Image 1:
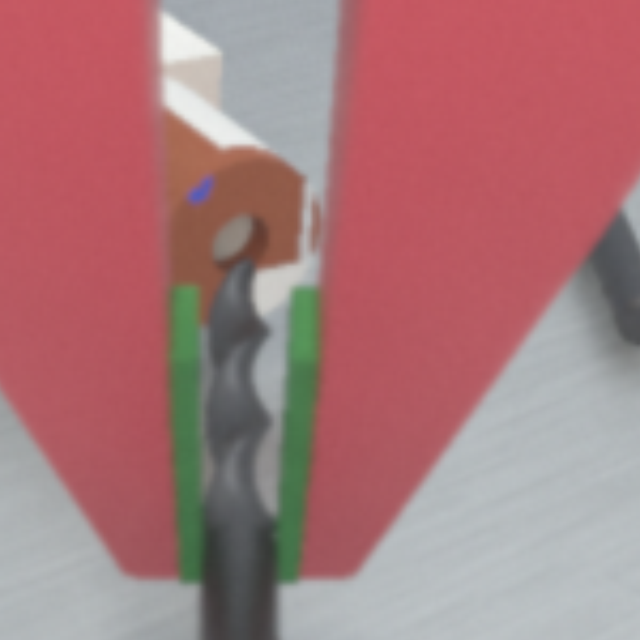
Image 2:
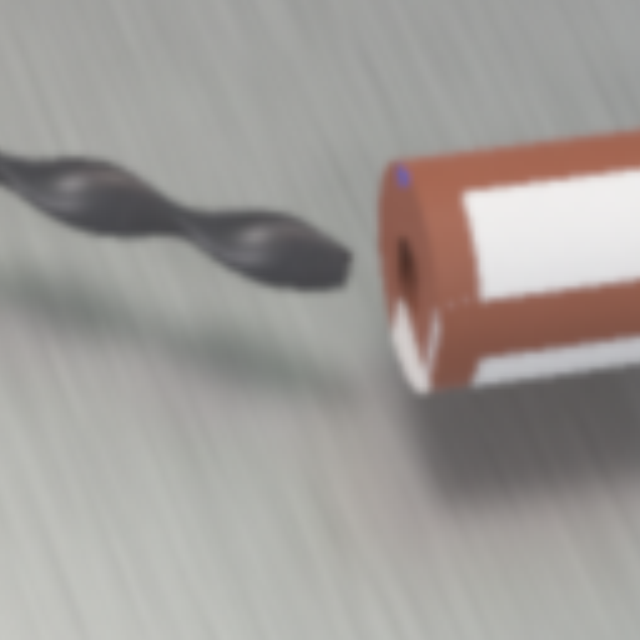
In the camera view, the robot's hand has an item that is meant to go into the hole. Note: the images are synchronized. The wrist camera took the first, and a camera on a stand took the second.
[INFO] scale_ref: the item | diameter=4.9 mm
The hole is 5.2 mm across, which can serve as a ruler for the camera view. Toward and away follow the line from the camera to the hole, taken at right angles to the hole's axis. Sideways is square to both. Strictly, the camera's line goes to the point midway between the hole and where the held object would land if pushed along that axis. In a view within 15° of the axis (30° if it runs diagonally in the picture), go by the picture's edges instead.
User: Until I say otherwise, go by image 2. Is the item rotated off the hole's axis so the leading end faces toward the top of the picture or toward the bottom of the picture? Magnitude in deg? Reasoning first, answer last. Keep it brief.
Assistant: Leading end at (346, 270)
20 mm back along its center line: (49, 183)
If it were straight, that would be at (37, 312)
The difference has a component of 127.8 px toward the top of the picture
At about 15.79 px/mm, that's 127.8 / 15.79 = 8.1 mm
Its tail end leans asin(8.1 / 20) = 24° that way, so its leading end points toward the bottom of the picture
=> down, 24°

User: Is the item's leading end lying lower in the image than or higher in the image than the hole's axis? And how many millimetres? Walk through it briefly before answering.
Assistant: Leading end at (346, 270), hole at (407, 276)
Gap along the axis ≈ 3.4 mm
Pushed straight in, it lands at (397, 263)
Its miss has a component of 13.9 px toward the top of the picture
Scale that way ≈ 15.75 px/mm
Offset = 13.9 / 15.75 = 0.9 mm
=> higher, 0.9 mm

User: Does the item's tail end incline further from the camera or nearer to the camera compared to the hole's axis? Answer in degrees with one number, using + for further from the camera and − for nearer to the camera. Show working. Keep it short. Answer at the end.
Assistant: If it were straight, the item would be seen about 78° from end-on
It's seen about 96° from end-on
Its tail end leans 96 - 78 = 18° further from the camera, so its leading end points nearer to the camera
=> 18

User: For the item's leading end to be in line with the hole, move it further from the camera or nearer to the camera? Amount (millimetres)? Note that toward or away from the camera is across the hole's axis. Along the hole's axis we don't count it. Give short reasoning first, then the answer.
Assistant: Image 2: leading end at (346, 270), hole at (407, 276)
Image 1: leading end at (239, 283), hole at (241, 244)
Let g be the gap along the axis, d the offset away from image 2's camera, and s the offset downward in image 2
s ≈ -0.9 mm
In image 2 it looks 3.8 mm out along the axis: 0.97 g + 0.23 d = 3.8
In image 1 it looks 2.4 mm across the axis (down is positive): 0.99 d - 0.17 s = 2.4
Solving: g = 3.4 mm, d = 2.3 mm
=> nearer, 2.3 mm
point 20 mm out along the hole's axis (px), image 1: (381, 362)
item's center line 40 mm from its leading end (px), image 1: (239, 605)
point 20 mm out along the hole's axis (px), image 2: (97, 318)
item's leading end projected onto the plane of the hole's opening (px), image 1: (218, 265)
